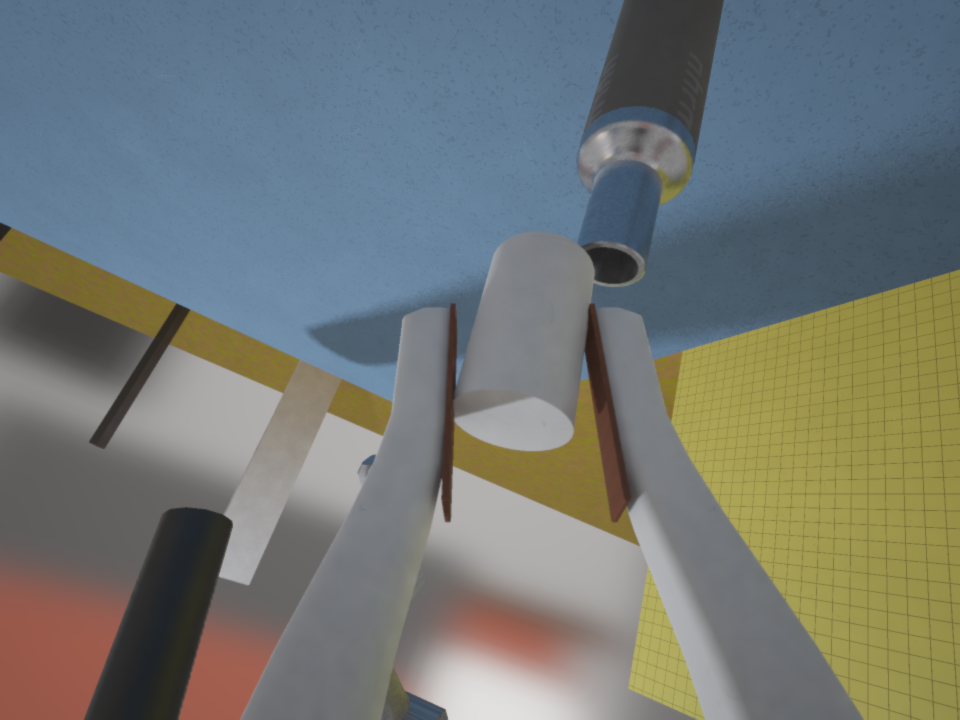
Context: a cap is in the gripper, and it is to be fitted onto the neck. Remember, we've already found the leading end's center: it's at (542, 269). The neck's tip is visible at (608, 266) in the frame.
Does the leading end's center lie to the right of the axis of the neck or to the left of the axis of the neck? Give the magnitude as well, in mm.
Left, 10.0 mm
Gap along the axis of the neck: 3.5 mm
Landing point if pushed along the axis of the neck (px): (547, 252)

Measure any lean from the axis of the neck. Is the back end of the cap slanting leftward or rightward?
It slants rightward.

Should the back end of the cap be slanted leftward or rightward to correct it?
It should be slanted leftward.
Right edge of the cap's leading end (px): (593, 279)
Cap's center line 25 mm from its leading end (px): (514, 402)
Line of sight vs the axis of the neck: 53°

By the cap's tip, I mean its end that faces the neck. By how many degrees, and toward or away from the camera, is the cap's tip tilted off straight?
9 degrees, away from the camera.

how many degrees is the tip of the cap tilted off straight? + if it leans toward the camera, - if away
-9°
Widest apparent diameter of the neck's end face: 74 px
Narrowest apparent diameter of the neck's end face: 44 px
